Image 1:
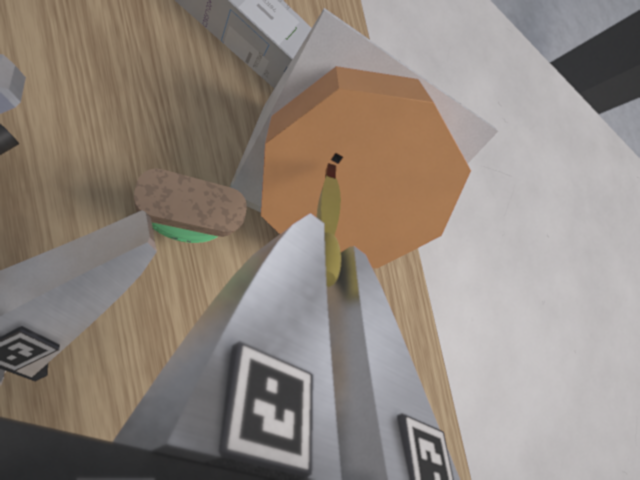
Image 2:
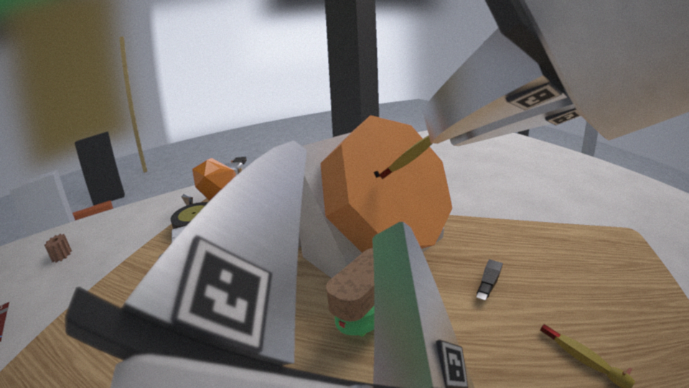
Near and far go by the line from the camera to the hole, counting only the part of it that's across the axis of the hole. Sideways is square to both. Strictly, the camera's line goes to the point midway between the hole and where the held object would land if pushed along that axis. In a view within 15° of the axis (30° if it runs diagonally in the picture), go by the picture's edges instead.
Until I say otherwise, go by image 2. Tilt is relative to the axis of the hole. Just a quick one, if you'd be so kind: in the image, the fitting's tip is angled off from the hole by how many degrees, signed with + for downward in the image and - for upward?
+3°
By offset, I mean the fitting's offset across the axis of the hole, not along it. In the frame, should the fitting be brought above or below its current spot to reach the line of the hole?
Above
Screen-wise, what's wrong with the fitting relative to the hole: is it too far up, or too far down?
It's too far down on the screen.
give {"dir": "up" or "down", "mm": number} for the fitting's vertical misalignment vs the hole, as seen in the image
{"dir": "down", "mm": 2.7}
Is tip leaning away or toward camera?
away
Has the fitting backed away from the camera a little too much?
No
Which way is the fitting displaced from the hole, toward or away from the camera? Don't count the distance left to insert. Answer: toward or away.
toward
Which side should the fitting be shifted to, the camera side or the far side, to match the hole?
The far side, 2.0 mm.
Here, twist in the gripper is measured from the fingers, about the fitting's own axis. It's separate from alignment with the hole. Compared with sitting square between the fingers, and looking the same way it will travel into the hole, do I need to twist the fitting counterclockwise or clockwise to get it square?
clockwise
